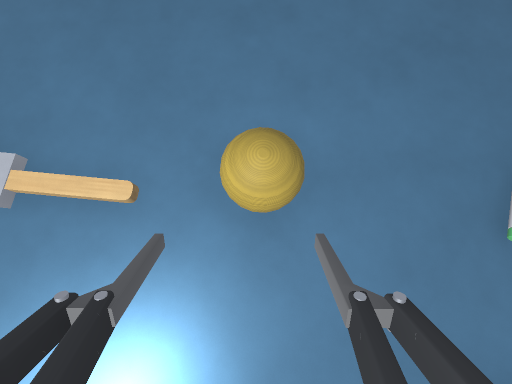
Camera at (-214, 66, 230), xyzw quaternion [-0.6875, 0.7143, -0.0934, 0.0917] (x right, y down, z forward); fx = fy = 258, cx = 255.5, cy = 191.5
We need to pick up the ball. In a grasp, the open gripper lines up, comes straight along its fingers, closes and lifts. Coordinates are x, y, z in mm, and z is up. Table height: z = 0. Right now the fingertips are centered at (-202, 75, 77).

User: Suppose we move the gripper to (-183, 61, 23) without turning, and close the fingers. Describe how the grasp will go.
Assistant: The fingers miss it, and close on air.

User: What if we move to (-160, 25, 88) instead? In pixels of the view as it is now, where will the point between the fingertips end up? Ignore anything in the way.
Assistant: (322, 162)

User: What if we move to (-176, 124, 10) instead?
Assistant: (187, 218)
